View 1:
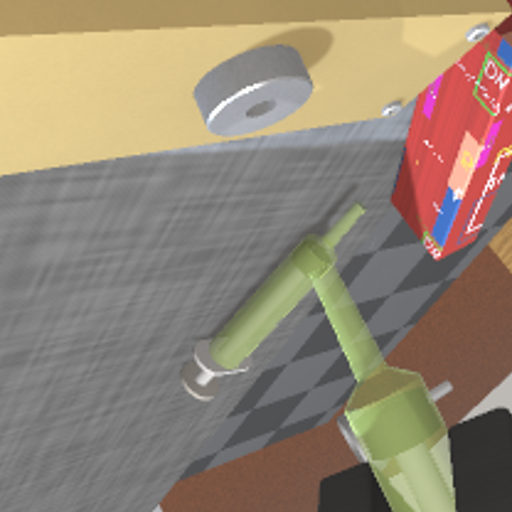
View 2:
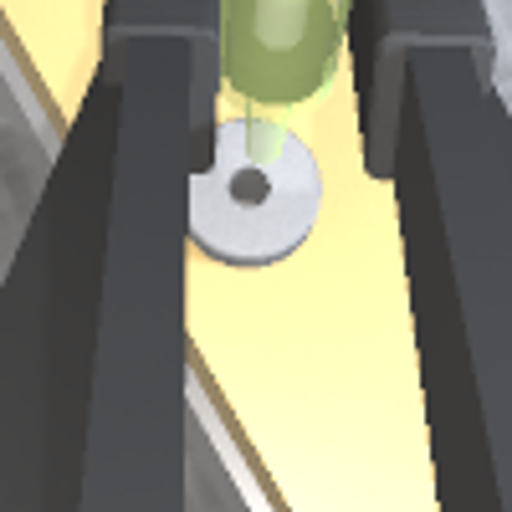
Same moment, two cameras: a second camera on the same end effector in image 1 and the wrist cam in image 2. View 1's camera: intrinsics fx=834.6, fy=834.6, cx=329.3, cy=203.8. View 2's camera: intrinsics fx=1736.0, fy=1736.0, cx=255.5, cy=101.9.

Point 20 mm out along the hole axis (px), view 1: (308, 217)
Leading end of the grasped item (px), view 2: (263, 148)
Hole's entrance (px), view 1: (261, 108)
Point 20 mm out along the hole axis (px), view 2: (256, 144)

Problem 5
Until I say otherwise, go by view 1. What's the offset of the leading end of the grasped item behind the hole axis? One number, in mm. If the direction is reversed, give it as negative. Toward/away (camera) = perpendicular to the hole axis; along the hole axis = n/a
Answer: -3

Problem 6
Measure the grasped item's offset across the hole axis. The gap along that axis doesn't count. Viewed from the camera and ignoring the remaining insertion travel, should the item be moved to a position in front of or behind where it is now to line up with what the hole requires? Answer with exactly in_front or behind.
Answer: behind
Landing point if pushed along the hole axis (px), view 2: (252, 209)
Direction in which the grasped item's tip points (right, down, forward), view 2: [-0.05, 0.44, 0.90]
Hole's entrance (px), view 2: (249, 187)

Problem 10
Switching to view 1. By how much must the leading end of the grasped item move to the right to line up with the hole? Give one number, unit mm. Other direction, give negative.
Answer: +1
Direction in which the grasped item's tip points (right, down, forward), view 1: [-0.44, -0.89, 0.09]
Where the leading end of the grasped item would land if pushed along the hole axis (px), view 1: (250, 107)
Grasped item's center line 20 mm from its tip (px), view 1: (379, 386)
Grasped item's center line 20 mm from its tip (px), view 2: (273, 68)
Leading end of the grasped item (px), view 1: (320, 268)

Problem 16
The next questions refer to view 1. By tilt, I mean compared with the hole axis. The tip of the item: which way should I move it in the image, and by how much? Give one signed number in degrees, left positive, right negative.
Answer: -3°

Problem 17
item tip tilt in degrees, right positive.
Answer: -3

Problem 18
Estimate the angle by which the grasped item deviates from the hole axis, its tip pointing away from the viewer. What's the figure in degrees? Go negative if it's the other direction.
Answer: -8

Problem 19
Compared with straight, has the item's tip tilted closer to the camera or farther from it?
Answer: Closer to the camera.
